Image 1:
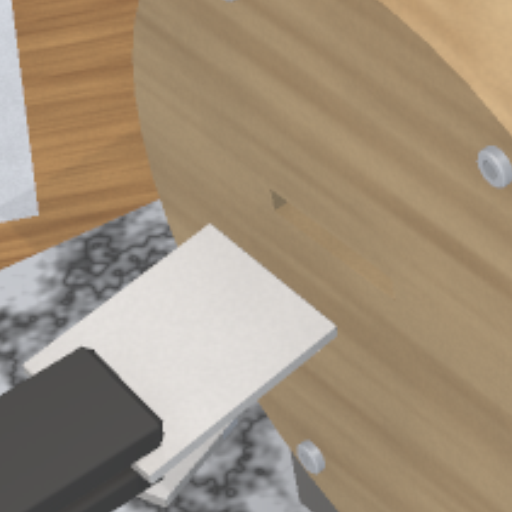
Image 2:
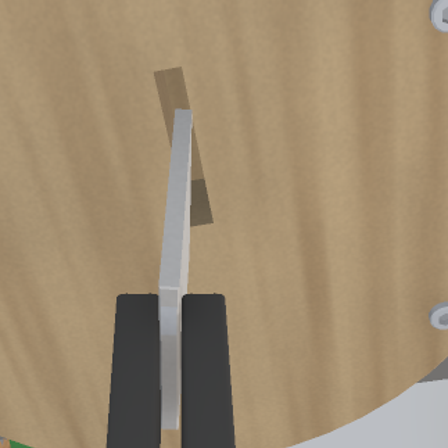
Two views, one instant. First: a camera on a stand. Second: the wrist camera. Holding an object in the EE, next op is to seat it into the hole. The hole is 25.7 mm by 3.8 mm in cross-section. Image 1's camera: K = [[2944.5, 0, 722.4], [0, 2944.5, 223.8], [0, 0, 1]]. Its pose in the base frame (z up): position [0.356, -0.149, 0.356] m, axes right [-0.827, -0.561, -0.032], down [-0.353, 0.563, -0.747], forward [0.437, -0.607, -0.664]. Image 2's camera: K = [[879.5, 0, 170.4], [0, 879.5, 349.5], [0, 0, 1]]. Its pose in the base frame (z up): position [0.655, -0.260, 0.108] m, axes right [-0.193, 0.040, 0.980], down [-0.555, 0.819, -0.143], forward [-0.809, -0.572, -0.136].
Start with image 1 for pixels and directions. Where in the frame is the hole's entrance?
[332, 244]

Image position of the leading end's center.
[273, 278]

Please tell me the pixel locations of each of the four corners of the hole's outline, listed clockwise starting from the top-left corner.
[270, 189], [392, 279], [395, 300], [274, 210]

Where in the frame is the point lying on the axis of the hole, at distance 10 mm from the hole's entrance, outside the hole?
[272, 281]

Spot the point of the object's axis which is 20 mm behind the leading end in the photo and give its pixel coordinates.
[158, 368]

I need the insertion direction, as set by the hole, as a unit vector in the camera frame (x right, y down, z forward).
[0.72, -0.48, 0.51]

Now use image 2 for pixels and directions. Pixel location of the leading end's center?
[182, 185]

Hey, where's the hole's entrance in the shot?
[185, 152]

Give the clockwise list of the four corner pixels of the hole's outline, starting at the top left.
[153, 71], [181, 66], [213, 223], [188, 227]

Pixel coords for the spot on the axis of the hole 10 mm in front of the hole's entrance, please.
[186, 191]

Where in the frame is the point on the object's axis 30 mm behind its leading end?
[170, 352]

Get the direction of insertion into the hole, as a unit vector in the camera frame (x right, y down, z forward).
[0.00, -0.69, 0.72]

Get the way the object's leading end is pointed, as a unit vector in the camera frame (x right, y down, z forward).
[0.06, -0.75, 0.66]

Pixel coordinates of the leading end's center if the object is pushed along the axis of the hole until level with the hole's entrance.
[182, 149]

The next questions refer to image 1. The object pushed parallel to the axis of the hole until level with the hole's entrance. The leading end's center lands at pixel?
[329, 244]

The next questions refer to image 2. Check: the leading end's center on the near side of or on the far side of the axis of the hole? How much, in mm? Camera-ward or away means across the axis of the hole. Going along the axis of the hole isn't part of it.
near side, 1 mm

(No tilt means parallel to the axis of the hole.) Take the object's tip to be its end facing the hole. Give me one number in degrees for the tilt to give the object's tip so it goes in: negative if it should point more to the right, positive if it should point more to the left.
+3°

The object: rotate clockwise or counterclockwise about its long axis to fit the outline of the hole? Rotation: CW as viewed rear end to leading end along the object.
counterclockwise

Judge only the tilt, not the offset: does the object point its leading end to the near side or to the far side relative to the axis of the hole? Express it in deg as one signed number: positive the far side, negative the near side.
-5

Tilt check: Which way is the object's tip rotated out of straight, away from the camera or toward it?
The tip is rotated 5° toward the camera.
